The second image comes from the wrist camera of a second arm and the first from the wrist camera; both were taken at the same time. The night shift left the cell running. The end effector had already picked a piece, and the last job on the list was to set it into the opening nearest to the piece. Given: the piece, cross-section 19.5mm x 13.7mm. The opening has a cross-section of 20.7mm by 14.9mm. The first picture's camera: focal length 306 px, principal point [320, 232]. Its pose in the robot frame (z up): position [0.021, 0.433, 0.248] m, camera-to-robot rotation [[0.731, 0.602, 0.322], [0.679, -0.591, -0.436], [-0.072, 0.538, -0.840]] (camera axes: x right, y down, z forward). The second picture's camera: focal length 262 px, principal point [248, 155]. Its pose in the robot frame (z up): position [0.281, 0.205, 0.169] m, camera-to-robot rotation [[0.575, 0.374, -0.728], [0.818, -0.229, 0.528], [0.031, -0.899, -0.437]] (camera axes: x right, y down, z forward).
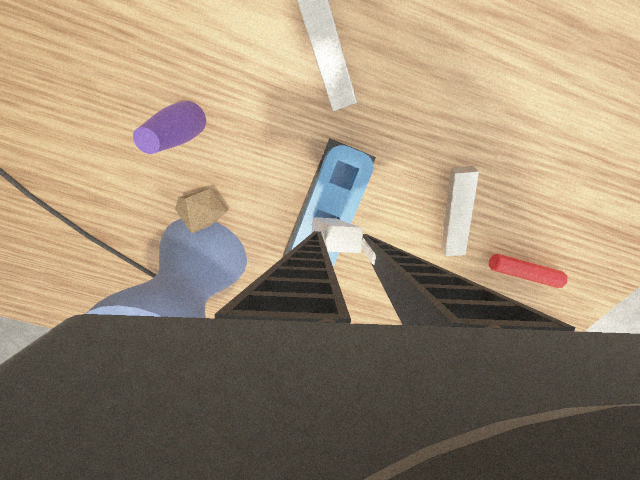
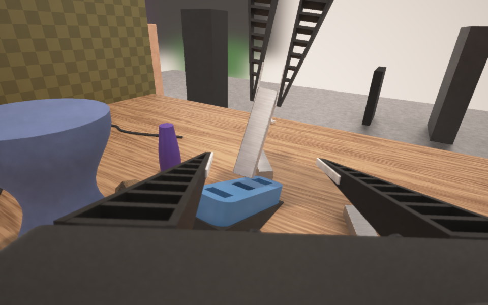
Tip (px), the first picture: [324, 226]
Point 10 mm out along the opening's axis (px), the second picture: [245, 176]
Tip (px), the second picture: [243, 175]
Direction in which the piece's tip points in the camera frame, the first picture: [-0.11, -0.10, 0.99]
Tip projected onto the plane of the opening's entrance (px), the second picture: [240, 185]
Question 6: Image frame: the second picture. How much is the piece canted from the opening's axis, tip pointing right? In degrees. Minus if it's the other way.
-4
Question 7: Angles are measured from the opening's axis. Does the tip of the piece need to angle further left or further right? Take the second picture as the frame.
Further right
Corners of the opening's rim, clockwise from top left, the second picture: [230, 183], [238, 182], [255, 188], [248, 190]
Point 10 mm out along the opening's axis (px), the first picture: [326, 224]
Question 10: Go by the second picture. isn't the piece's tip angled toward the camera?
yes
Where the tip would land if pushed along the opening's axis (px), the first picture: [323, 223]
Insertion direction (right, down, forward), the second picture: [-0.21, 0.96, 0.15]
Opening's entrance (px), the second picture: [243, 186]
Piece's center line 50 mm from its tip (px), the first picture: [333, 232]
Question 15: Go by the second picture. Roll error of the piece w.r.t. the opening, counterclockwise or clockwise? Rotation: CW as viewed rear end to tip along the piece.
Counterclockwise
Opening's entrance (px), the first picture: [325, 221]
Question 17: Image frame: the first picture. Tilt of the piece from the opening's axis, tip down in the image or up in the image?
Down
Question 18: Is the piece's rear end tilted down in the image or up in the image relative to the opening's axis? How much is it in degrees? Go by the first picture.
Up, 8°
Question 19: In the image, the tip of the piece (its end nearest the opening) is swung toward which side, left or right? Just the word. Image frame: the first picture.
left
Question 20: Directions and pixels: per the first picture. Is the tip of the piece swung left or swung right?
It's swung left.
